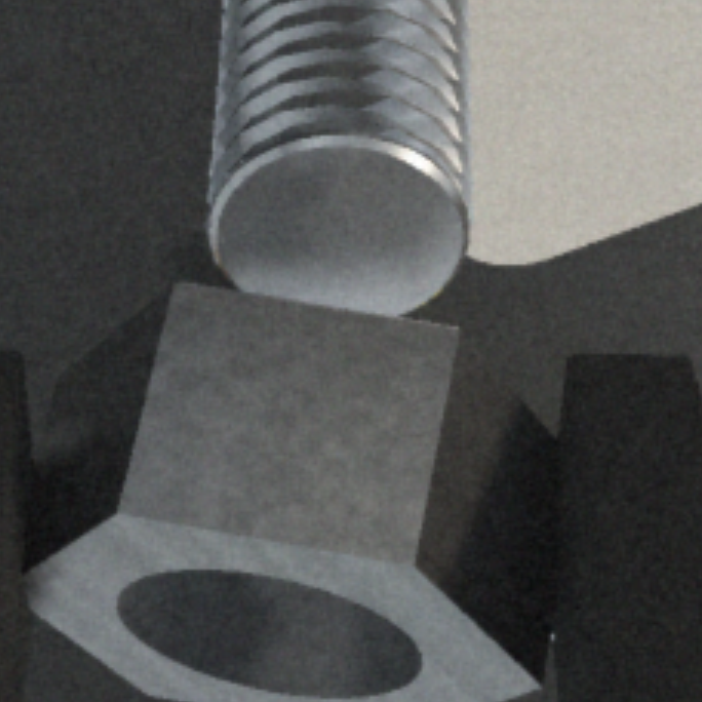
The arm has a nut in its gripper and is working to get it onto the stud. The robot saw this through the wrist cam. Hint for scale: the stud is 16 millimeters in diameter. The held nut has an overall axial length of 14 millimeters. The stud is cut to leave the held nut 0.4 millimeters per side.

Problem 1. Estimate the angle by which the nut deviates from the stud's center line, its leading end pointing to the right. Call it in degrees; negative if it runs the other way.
9
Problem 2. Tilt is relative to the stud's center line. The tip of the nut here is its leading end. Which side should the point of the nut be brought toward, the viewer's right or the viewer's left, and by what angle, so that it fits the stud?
The viewer's left, 9°
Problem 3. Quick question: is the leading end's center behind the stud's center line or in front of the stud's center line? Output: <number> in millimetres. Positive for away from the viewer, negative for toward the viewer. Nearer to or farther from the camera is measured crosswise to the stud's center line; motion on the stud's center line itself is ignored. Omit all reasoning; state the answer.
1
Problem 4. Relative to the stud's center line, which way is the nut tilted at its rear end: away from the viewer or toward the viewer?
away
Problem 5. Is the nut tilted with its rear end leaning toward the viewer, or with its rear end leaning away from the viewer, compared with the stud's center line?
away
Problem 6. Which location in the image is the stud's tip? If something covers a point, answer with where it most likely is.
(339, 239)
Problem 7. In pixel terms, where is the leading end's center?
(316, 415)
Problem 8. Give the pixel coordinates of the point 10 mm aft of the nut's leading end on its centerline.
(281, 576)
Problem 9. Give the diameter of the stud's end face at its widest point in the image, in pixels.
245 px
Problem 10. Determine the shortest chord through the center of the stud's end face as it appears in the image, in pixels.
179 px
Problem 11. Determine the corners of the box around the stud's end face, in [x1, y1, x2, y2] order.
[218, 146, 462, 326]
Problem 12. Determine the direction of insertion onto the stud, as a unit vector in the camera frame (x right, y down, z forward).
[0.06, -0.78, 0.62]
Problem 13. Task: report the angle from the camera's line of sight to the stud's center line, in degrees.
43 degrees
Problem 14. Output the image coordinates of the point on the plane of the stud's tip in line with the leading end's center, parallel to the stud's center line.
(322, 249)
